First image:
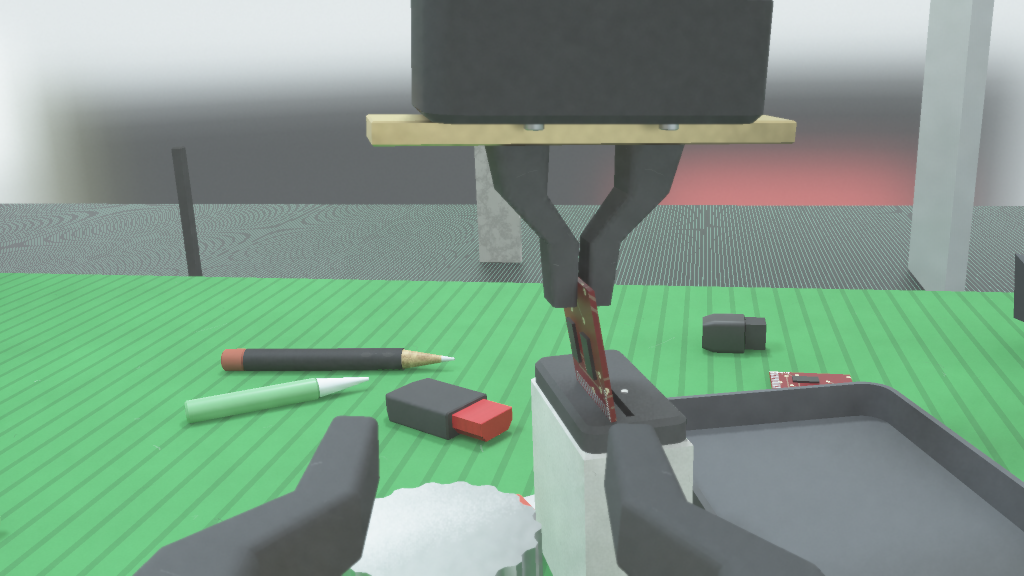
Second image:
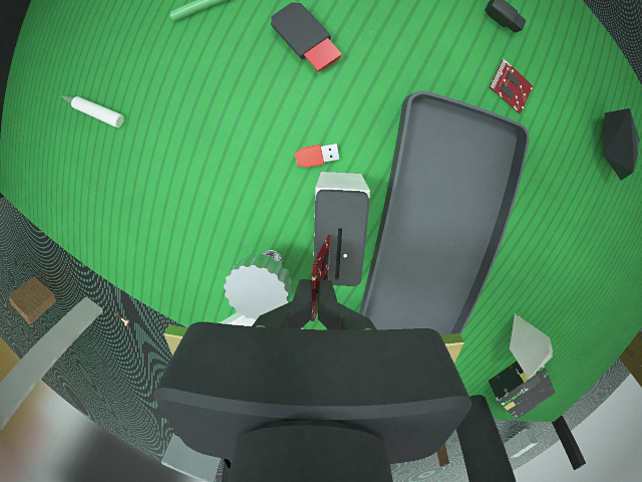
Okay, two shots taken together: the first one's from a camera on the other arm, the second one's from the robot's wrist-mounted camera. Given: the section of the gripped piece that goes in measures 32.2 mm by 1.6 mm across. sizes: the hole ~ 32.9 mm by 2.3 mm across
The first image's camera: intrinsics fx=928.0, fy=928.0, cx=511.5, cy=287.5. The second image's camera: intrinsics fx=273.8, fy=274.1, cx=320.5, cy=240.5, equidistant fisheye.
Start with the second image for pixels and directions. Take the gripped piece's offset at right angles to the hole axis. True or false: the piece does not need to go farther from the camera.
True
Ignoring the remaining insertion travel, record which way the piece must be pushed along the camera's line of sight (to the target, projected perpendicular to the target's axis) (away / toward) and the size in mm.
Toward, 3.5 mm
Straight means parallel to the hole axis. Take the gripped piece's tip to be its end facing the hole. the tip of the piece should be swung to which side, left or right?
left
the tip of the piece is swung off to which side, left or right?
right
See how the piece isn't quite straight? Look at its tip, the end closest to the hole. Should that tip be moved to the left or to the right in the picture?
Left
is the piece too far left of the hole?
yes
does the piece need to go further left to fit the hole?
no
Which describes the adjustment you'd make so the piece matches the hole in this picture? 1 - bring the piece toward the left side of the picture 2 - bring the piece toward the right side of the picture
2
